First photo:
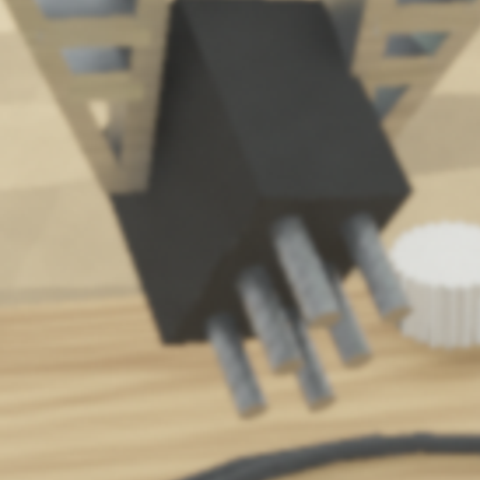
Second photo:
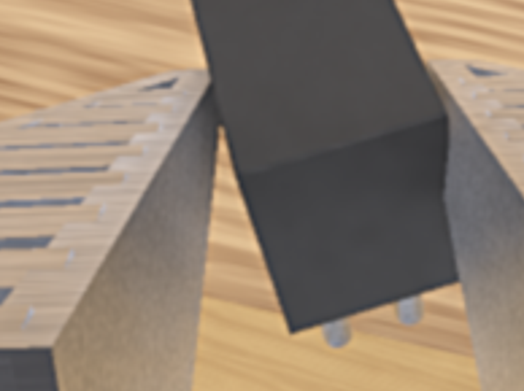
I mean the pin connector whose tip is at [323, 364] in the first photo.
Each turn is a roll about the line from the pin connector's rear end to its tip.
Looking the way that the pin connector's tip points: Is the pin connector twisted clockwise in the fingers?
No
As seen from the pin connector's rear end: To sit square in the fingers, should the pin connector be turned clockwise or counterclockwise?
Clockwise
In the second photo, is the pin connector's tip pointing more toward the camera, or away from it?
Away
